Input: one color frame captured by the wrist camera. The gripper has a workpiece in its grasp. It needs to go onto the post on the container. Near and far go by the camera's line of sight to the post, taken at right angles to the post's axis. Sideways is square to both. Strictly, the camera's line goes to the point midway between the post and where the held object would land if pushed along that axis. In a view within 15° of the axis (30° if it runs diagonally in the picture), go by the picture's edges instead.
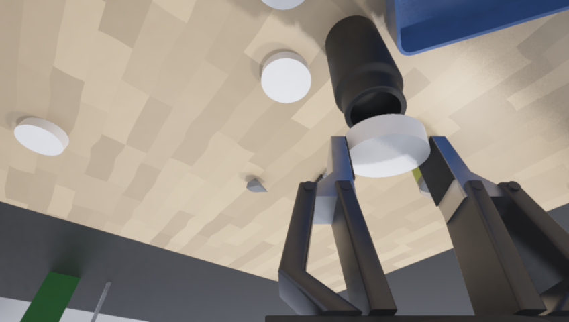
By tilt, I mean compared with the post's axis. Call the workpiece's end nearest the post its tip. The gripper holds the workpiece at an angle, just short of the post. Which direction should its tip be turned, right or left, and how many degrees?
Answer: Left, 6 degrees
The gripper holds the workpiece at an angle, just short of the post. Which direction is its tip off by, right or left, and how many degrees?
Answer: Right, 6 degrees
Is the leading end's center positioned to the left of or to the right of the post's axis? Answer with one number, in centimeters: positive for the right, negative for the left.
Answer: -0.1
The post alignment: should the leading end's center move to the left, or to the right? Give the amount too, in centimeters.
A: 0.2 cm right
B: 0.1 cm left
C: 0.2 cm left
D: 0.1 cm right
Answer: D
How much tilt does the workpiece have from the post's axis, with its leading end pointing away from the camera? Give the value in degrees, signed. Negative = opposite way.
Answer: -11
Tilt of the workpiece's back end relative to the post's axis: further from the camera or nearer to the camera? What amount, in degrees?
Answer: 11° further
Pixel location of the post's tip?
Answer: (375, 113)
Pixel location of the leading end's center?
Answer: (382, 139)
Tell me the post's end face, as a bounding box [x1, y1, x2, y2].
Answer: [345, 87, 405, 135]
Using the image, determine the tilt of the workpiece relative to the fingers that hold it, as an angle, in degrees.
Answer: 15
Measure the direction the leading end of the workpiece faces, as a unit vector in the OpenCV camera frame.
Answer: [0.02, -0.86, 0.51]
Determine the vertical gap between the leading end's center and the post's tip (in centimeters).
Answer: 2.2
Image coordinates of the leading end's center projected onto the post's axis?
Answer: (383, 138)
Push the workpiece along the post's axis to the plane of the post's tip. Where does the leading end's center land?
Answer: (373, 114)
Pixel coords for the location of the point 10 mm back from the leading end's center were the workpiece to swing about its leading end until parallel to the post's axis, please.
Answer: (386, 152)
